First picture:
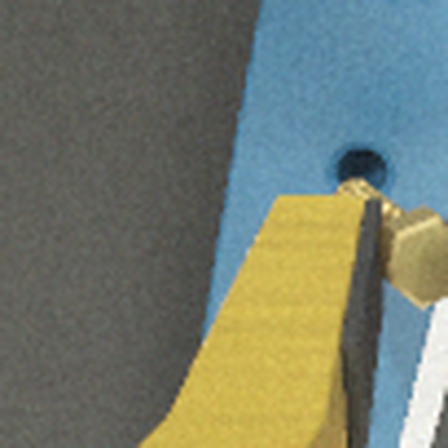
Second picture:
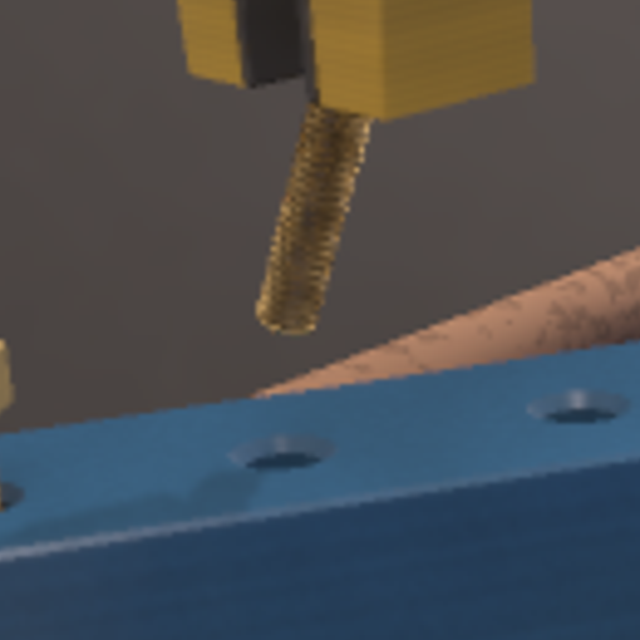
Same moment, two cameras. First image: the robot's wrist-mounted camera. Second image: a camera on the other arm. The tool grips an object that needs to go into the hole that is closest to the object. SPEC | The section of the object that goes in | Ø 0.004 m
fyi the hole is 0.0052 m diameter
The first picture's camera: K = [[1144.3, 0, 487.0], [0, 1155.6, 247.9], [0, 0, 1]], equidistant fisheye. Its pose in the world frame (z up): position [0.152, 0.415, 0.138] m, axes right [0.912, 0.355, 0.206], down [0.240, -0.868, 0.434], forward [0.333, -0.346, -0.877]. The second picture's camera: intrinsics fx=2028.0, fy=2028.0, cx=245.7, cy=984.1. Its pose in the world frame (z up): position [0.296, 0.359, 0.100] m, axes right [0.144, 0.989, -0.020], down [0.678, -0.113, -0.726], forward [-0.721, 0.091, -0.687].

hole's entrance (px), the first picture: (361, 175)
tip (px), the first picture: (353, 199)
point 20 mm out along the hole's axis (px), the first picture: (340, 258)
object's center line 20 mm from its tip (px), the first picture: (419, 253)
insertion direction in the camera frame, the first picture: [-0.02, -0.40, 0.92]
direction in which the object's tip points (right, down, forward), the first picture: [-0.36, -0.24, 0.90]
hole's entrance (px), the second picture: (283, 451)
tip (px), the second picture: (285, 320)
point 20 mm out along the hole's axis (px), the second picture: (263, 126)
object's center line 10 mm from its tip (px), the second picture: (324, 170)
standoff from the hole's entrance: 8.4 mm
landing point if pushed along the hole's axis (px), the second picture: (292, 449)
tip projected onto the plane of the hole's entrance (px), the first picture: (361, 168)
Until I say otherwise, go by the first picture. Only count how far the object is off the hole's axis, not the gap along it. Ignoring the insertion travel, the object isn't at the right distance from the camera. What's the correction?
Move it farther from the camera.
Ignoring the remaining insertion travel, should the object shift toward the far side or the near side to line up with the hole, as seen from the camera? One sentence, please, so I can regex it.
It should shift toward the far side.
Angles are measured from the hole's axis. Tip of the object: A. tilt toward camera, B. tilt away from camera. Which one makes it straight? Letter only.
A
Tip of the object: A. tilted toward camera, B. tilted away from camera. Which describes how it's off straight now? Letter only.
B
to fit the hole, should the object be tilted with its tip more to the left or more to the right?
right
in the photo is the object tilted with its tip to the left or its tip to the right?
left
